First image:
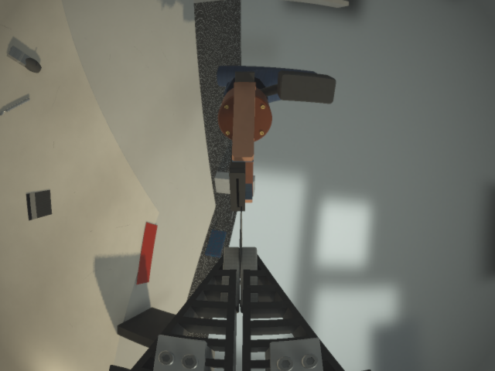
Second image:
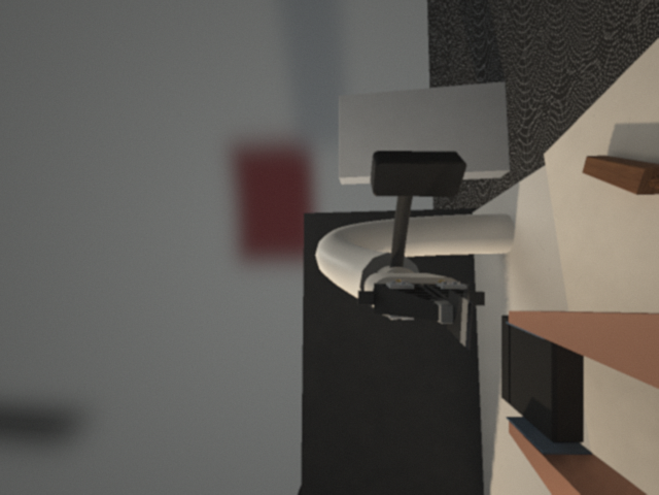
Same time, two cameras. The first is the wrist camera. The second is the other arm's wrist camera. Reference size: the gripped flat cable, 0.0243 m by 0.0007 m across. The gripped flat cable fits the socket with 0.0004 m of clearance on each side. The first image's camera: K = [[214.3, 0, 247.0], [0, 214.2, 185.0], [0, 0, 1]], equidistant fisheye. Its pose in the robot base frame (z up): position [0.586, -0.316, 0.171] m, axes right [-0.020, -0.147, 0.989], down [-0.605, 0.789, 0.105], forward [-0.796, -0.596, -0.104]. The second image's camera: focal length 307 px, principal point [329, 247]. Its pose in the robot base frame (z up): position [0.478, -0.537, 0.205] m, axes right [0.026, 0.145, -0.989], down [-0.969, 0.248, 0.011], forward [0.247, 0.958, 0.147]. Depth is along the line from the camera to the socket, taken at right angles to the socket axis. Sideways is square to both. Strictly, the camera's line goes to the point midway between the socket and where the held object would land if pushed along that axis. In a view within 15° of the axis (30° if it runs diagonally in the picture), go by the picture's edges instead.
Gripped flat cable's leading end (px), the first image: [241, 223]
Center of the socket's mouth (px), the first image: [237, 193]
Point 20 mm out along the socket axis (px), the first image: [236, 215]
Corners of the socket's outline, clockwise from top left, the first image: [235, 178], [238, 178], [239, 207], [236, 207]
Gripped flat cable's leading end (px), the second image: [470, 327]
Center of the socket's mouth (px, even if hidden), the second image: [513, 356]
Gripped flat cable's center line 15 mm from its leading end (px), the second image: [458, 317]
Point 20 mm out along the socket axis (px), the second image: [488, 341]
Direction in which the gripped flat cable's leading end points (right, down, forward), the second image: [0.00, 0.11, -0.99]
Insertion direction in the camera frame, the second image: [0.00, 0.00, -1.00]
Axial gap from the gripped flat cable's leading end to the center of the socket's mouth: 30.3 mm
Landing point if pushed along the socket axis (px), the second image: [505, 346]
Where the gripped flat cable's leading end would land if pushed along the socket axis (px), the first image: [242, 189]
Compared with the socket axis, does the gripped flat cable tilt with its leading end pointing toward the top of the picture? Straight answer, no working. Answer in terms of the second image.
No
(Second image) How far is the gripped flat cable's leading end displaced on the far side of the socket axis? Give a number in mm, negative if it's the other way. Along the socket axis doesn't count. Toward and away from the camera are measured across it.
-5.0
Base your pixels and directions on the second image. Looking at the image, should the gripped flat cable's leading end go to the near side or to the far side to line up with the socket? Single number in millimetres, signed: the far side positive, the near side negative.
5.0
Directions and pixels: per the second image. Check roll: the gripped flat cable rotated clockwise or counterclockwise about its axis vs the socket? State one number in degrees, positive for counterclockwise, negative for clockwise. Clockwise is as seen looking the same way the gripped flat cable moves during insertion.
0
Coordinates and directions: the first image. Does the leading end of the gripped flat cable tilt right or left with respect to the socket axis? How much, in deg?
0 degrees
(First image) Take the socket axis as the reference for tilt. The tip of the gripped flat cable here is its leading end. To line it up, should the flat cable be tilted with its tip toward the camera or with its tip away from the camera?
Tilt it 6° with its tip toward the camera.
